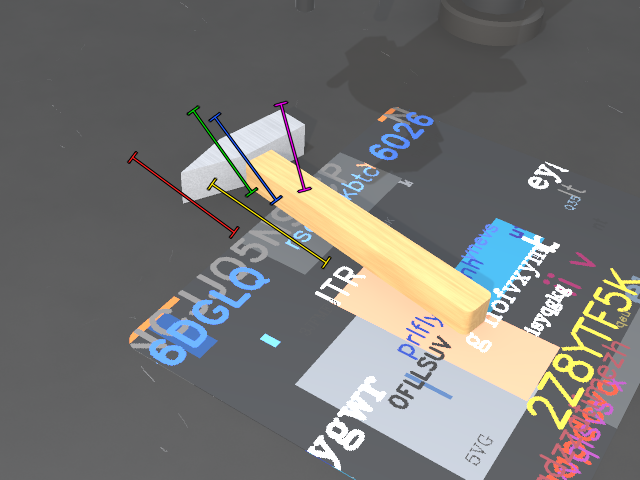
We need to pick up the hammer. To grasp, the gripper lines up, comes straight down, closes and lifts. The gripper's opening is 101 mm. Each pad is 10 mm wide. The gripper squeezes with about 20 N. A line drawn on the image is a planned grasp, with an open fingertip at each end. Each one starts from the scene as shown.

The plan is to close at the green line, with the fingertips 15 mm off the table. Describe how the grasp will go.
It's held firmly, and lifts cleanly.

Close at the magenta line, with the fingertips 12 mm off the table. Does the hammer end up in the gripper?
No

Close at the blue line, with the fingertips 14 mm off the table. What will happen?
It's held firmly, and lifts cleanly.
